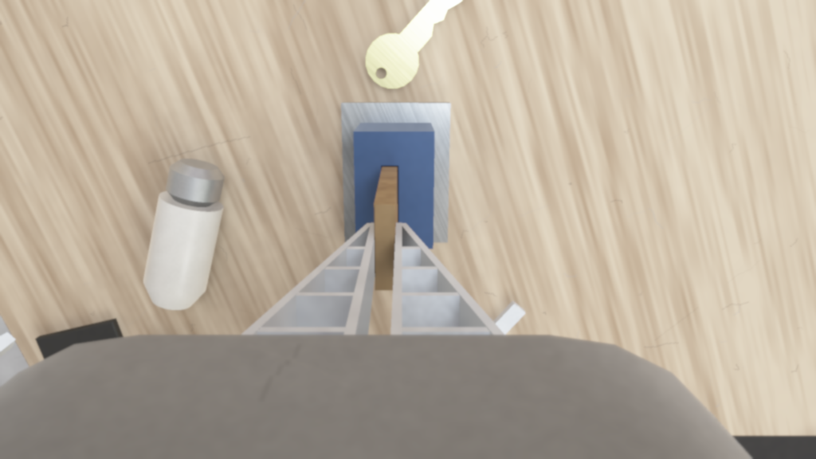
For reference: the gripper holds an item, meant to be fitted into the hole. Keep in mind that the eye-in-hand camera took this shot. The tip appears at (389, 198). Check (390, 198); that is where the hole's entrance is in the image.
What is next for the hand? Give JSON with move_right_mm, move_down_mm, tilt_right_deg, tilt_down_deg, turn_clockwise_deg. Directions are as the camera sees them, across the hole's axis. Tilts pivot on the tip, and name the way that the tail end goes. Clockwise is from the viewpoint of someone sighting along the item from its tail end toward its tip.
{"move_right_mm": 0.0, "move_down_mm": 0.3, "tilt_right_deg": 0, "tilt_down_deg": 0, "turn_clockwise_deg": 0}
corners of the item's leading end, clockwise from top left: (382, 166), (397, 166), (397, 230), (382, 230)
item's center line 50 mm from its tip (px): (385, 242)
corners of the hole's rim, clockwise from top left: (381, 165), (398, 165), (398, 230), (382, 230)
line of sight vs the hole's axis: 12°
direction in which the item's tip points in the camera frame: [0.00, -0.25, 0.97]
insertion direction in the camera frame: [0.01, -0.25, 0.97]
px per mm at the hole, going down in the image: 3.1
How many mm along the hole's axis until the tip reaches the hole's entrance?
Hard to tell when looking along the axis: roughly 0 to 10 mm. A side view would settle it.
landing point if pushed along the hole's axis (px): (390, 198)
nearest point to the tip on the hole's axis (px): (389, 199)
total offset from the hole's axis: 0.3 mm
